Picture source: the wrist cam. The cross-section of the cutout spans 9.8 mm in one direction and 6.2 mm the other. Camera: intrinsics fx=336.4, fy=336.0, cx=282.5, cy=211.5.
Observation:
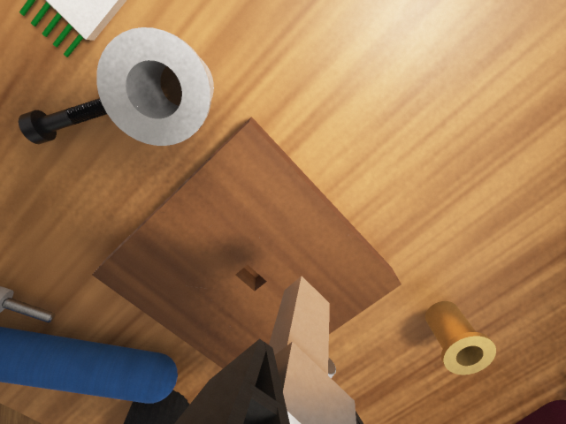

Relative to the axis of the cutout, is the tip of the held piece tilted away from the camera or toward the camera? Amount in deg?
Away, 8 degrees
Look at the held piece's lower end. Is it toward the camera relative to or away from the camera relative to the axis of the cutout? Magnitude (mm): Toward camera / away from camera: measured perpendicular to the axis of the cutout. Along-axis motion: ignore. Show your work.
Tip at (307,295), cutout at (251,278)
Gap along the axis ≈ 37.9 mm
Pushed straight in, it lands at (296,223)
Its miss has a component of 54.7 px toward the camera
Scale that way ≈ 2.53 px/mm
Offset = 54.7 / 2.53 = 21.6 mm
=> Toward, 21.6 mm
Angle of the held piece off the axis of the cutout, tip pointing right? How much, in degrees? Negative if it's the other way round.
10
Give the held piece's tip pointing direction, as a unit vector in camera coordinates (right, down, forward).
[0.14, -0.27, 0.95]
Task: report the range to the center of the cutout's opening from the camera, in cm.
12.2 cm
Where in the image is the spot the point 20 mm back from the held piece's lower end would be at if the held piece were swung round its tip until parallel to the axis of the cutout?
(317,368)
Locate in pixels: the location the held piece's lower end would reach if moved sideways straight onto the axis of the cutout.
(241,365)
